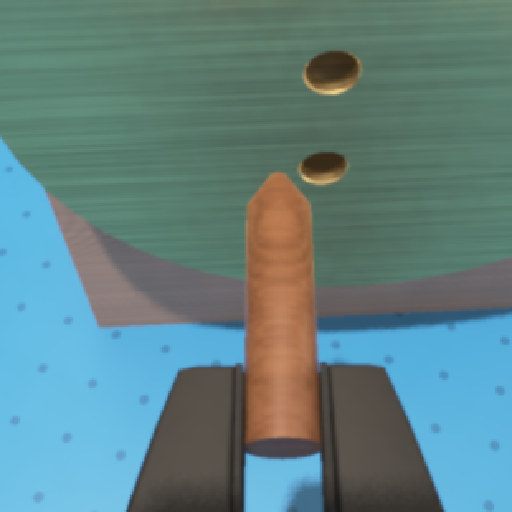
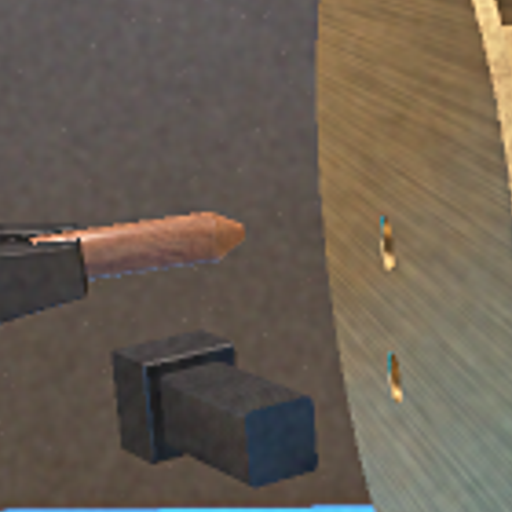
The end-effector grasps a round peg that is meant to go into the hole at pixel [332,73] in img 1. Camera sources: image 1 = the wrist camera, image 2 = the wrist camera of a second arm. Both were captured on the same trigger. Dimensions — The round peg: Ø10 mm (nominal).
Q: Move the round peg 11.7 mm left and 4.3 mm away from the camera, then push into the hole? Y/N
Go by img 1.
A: No. That move goes the wrong way. Tilt the round peg's back end 3 degrees right and 3 degrees toward the camera, pivoting on its tip. Move the round peg 11.7 mm right and 4.3 mm away from the camera. Then slide it straight in.

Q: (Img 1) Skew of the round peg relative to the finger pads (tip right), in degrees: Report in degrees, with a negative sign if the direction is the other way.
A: 0
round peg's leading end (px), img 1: [278, 177]
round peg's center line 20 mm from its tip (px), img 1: [280, 289]
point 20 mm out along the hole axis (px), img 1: [346, 152]
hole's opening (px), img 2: [386, 242]
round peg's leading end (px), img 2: [243, 231]
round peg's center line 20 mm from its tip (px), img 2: [146, 246]
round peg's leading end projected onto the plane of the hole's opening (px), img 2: [372, 218]
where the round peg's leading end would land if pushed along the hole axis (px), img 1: [268, 64]

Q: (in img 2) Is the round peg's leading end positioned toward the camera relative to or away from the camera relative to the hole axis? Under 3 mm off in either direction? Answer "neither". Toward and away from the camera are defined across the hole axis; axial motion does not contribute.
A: away

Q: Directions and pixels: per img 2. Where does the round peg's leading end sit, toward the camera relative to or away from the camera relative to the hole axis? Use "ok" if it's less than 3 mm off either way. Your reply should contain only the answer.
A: away
